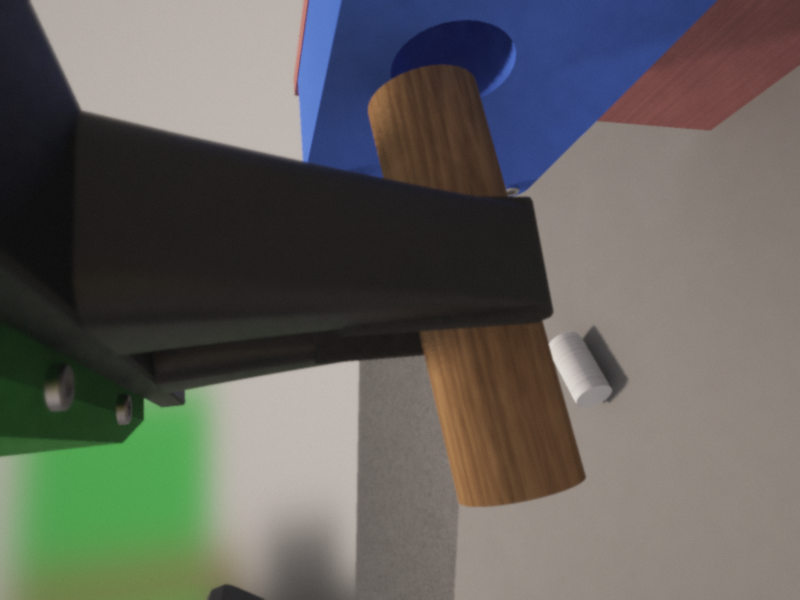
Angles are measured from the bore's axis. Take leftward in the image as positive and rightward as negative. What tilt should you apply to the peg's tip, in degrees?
-6°
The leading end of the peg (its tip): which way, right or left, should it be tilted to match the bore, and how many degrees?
Right, 6°
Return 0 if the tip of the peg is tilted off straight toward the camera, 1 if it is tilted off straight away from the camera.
0
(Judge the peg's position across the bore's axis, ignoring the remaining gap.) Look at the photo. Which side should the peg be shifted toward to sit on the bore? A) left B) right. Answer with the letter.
B
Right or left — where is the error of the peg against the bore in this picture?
Left
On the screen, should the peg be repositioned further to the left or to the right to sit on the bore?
It should be repositioned further to the right.
